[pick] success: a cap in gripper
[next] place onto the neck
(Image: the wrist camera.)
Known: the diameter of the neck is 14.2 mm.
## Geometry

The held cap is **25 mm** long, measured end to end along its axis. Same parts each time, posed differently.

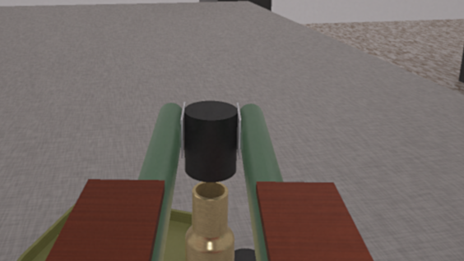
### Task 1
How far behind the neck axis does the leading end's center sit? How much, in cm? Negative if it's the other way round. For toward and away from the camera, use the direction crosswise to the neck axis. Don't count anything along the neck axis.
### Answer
0.00
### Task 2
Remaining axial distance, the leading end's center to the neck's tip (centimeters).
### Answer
0.88 cm

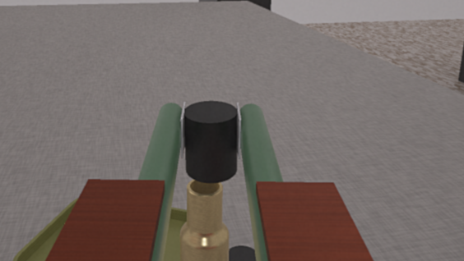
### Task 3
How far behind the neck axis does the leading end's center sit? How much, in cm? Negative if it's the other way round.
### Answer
-0.01
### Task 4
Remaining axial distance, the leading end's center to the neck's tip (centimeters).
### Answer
0.73 cm

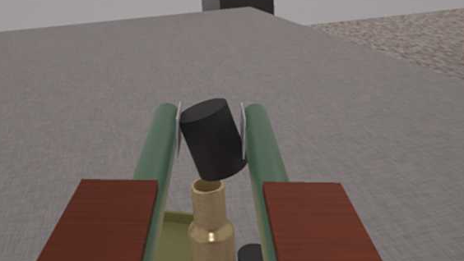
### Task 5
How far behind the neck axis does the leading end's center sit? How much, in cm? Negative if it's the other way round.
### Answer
-1.21
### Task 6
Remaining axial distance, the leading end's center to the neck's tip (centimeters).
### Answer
1.37 cm

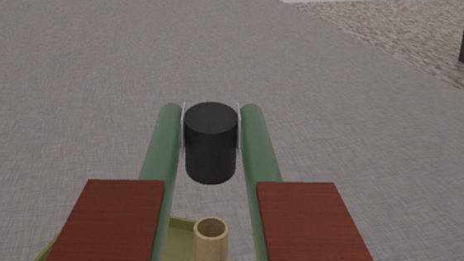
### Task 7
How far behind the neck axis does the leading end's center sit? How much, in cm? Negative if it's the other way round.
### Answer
0.35
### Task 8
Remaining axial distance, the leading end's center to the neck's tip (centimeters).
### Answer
2.56 cm

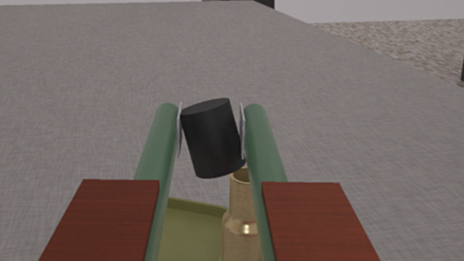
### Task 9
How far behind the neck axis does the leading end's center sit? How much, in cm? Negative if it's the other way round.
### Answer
-0.97
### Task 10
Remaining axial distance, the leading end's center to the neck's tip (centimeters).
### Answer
0.79 cm

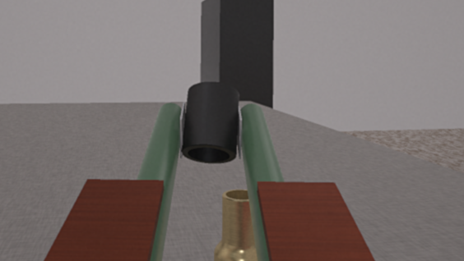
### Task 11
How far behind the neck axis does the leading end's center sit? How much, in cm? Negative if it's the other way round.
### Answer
-0.64
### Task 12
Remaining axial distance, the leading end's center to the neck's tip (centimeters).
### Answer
1.59 cm
